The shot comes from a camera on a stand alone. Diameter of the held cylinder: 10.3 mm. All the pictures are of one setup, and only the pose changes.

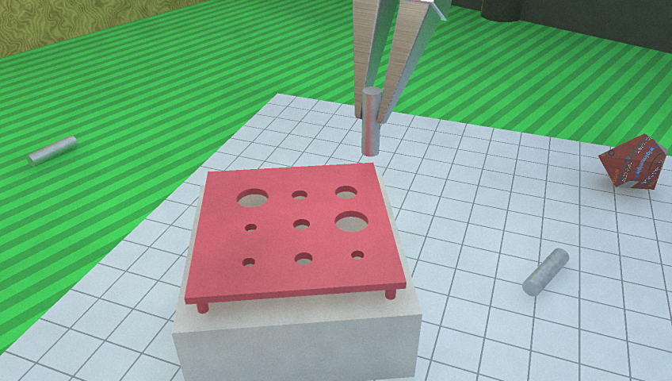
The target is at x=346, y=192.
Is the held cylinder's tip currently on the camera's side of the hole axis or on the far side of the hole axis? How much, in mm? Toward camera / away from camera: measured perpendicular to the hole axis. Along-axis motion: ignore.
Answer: 29.5 mm to the far side

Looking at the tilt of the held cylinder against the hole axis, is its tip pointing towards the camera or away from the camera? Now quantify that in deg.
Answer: 0°

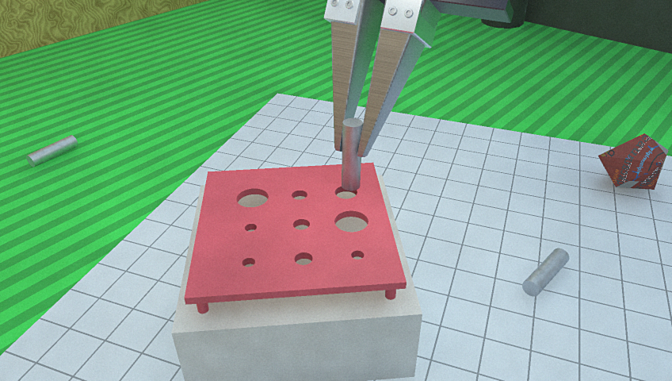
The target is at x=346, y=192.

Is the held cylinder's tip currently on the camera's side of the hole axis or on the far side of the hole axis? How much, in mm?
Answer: 5.7 mm to the far side

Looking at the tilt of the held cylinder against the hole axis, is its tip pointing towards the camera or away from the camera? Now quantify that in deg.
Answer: 2° towards

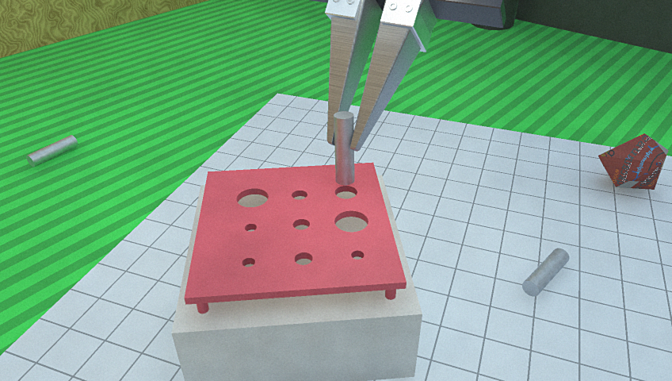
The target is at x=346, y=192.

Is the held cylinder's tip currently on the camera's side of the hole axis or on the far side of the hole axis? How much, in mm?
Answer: 5.8 mm to the far side

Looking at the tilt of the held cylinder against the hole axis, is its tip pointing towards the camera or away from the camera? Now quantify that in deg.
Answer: 5° towards

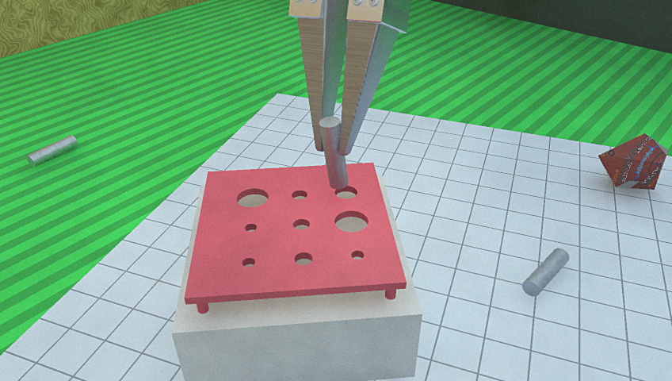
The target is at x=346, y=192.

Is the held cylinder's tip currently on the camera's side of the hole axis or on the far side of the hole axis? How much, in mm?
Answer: 1.0 mm to the camera's side

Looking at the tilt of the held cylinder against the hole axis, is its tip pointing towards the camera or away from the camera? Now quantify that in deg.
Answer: 4° away

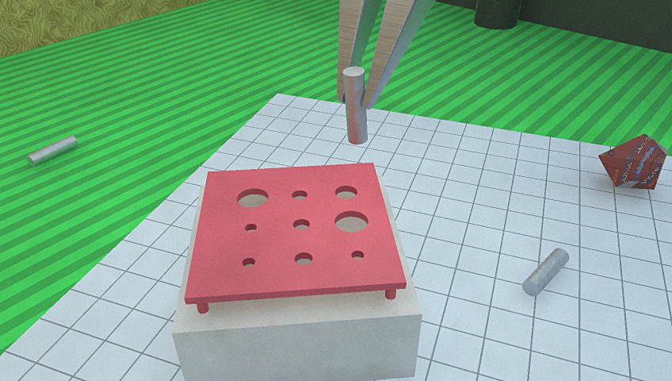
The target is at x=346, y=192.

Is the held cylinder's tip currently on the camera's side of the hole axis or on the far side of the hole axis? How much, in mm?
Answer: 6.1 mm to the far side

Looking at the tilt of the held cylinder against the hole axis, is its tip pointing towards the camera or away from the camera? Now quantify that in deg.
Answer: 3° away
